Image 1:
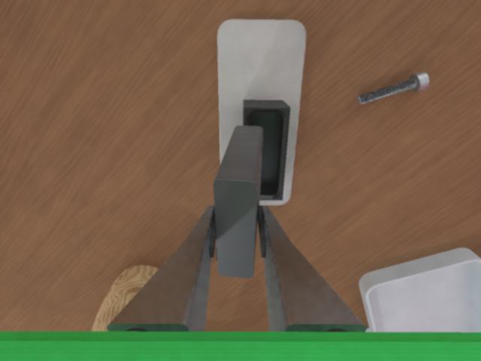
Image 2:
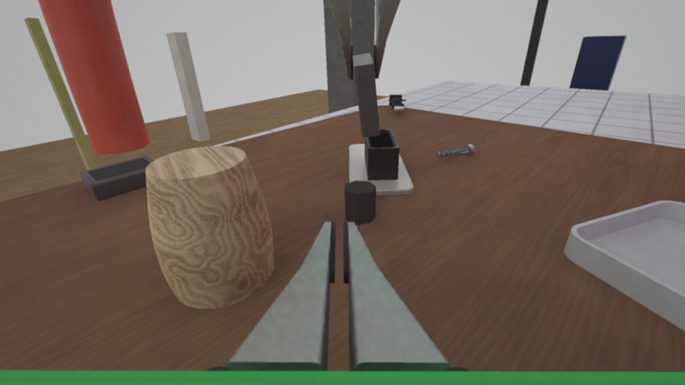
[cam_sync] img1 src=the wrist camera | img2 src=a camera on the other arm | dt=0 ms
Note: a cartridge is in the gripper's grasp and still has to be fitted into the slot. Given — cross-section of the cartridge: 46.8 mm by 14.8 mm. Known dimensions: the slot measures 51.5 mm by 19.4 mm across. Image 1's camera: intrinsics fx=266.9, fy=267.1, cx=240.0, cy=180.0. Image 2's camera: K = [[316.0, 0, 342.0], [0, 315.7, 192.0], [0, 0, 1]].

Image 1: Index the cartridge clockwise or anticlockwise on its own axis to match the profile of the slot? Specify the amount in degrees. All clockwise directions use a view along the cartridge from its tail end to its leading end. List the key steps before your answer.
Across its leading end, its midline runs from (234, 166) to (261, 167)
Matched to the slot, that would run from (234, 166) to (261, 167)
So it's rolled about 0°
So: 0°

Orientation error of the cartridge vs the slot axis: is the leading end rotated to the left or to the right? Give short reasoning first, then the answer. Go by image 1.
Leading end at (248, 167)
50 mm back along its center line: (236, 226)
If it were straight, that would be at (252, 215)
The difference has a component of 17.1 px to the left
At about 2.61 px/mm, that's 17.1 / 2.61 = 6.6 mm
Its tail end leans asin(6.6 / 50) = 8° that way, so its leading end points to the right
So: Right

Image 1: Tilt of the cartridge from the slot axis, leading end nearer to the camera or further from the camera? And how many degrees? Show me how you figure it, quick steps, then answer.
Leading end at (248, 167)
50 mm back along its center line: (236, 226)
If it were straight, that would be at (252, 215)
The difference has a component of 8.9 px further from the camera
At about 2.24 px/mm, that's 8.9 / 2.24 = 4.0 mm
Its tail end leans asin(4.0 / 50) = 5° that way, so its leading end points nearer to the camera
So: 5° nearer
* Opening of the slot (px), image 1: (264, 157)
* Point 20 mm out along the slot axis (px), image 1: (268, 170)
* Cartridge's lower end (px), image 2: (369, 126)
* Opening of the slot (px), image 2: (380, 137)
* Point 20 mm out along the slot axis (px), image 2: (381, 115)
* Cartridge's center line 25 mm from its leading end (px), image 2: (366, 97)
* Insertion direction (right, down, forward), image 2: [0.03, 0.90, 0.44]
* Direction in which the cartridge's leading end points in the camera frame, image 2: [0.14, 0.84, 0.53]
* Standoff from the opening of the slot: 11.1 mm
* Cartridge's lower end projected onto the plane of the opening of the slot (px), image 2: (369, 138)
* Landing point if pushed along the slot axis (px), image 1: (247, 160)
